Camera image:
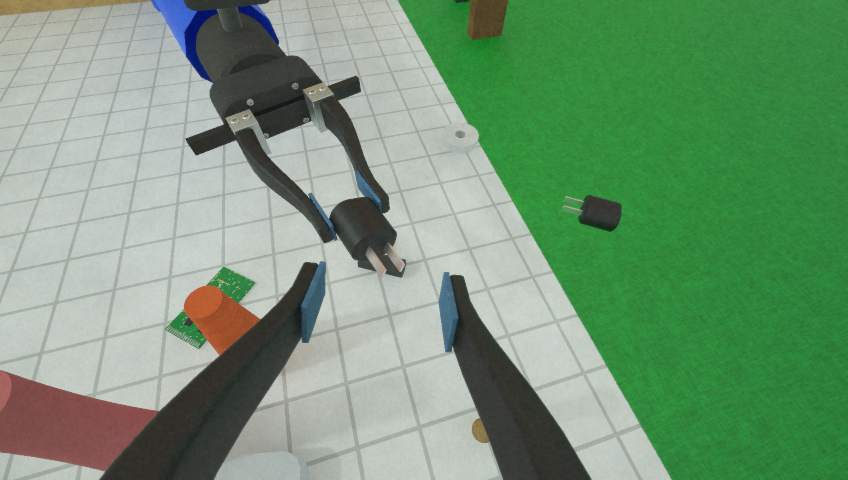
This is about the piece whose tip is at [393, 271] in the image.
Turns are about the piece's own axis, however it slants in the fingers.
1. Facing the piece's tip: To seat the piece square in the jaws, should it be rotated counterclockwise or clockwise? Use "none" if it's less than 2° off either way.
Counterclockwise

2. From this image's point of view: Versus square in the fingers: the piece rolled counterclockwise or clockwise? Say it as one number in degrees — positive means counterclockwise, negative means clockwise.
-24

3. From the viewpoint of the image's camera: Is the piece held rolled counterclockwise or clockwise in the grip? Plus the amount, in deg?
24° clockwise

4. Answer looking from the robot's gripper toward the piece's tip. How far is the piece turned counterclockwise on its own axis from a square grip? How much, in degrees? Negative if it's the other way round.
24
